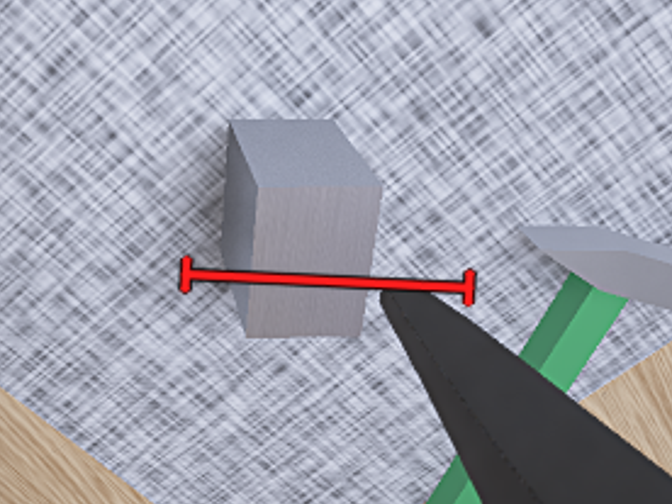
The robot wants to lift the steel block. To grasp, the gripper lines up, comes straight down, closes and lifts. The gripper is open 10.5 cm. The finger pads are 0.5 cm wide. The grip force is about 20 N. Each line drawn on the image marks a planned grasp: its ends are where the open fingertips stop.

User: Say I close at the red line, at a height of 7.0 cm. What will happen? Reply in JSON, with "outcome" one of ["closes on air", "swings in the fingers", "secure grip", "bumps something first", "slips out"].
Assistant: {"outcome": "closes on air"}
